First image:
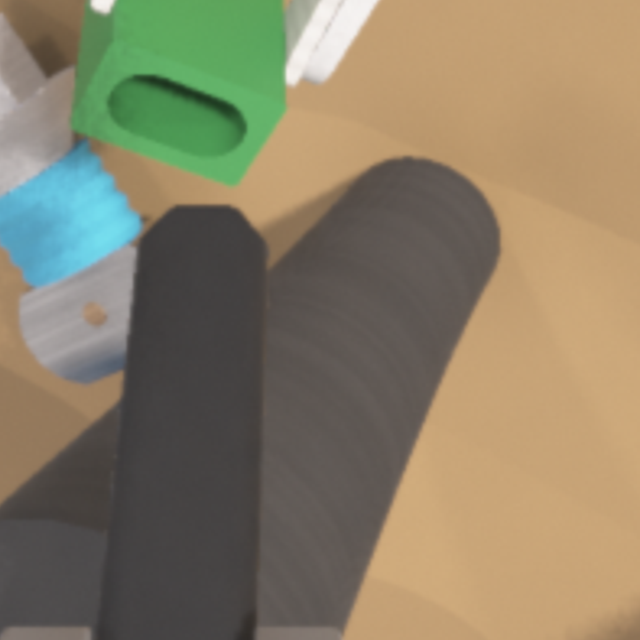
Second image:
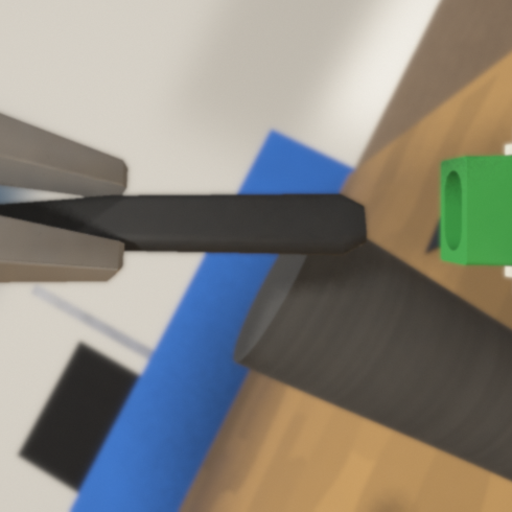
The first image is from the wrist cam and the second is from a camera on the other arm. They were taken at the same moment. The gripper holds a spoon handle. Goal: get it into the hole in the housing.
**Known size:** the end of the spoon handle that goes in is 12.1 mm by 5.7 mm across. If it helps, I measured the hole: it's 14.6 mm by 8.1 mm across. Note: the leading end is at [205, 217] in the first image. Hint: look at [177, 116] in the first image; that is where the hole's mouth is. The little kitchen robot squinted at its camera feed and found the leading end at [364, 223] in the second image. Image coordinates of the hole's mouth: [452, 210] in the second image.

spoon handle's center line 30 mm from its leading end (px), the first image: [186, 491]
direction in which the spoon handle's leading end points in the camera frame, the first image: [0.03, -0.77, 0.64]
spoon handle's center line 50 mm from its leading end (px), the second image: [98, 222]
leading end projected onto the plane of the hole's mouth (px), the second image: [457, 224]
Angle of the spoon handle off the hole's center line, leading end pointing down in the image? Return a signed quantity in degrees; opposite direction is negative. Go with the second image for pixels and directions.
0.0
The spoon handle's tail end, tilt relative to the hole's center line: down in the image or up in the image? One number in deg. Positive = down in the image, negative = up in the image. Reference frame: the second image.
0.0
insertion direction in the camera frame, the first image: [0.00, -0.73, 0.69]
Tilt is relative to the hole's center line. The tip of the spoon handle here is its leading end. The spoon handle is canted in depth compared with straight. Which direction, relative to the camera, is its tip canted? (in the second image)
Toward the camera
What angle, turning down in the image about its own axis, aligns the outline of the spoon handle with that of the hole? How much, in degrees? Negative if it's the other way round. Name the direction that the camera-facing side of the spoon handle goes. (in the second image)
26.0
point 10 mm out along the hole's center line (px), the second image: [393, 210]
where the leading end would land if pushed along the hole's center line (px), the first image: [208, 110]
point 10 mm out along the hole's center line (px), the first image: [173, 184]
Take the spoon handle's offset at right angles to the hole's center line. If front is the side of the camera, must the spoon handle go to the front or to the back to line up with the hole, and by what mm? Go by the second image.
To the back, 2 mm.
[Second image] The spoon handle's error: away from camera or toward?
Toward the camera.
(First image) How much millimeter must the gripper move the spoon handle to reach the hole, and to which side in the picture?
3 mm to the left
